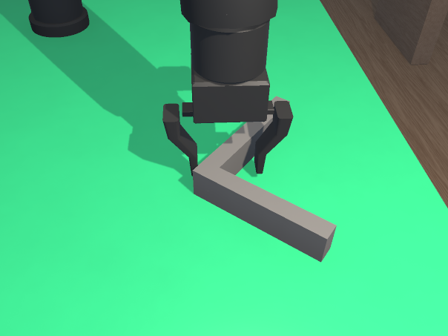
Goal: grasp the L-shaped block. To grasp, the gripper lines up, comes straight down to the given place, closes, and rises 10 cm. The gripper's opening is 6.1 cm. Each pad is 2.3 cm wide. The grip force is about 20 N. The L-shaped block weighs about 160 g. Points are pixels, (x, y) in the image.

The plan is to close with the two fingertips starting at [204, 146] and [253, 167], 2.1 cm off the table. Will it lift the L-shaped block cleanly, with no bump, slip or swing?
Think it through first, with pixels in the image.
Way in: clear.
The fingers overlap it by 1.2 cm from their tips.
Width at the pads: 1.9 cm
Once gripped, the pads press on it head-on.
Weight: about 160 g
Center of mass: [254, 171], 3.2 cm horizontally from the middle of where it's gripped
The pads can hold that.
Answer: Yes
